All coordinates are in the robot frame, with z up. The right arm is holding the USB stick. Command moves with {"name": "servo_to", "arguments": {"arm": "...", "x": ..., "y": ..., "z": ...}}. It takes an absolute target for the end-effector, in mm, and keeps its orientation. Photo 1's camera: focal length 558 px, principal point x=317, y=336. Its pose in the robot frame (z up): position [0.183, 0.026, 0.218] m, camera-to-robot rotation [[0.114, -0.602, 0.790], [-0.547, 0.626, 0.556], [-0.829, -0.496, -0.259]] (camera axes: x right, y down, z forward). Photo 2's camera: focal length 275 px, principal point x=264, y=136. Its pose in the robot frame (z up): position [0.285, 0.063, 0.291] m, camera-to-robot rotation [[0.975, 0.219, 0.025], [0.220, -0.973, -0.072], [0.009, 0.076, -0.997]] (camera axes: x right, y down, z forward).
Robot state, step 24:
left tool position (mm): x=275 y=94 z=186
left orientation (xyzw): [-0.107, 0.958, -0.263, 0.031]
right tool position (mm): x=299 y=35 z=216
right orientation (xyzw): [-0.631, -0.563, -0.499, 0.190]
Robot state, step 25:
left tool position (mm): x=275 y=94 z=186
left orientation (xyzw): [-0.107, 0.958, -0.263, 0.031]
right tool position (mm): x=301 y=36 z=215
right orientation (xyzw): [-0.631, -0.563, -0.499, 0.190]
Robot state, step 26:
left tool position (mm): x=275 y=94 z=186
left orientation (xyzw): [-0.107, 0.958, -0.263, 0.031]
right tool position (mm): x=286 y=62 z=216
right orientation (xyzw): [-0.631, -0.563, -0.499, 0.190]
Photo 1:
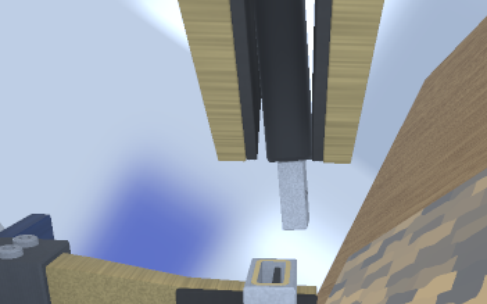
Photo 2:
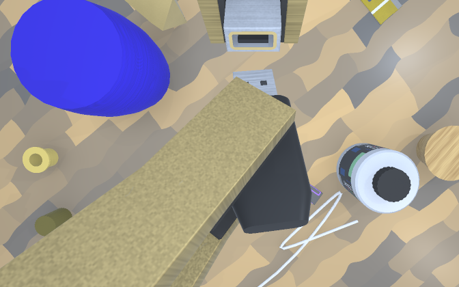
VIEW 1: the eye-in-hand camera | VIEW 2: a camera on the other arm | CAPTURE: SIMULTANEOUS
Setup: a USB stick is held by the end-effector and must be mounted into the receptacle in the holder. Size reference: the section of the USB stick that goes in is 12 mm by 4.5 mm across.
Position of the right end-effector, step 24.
x=299 y=35 z=216
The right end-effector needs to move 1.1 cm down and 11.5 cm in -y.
{"name": "servo_to", "arguments": {"arm": "right", "x": 286, "y": -53, "z": 205}}
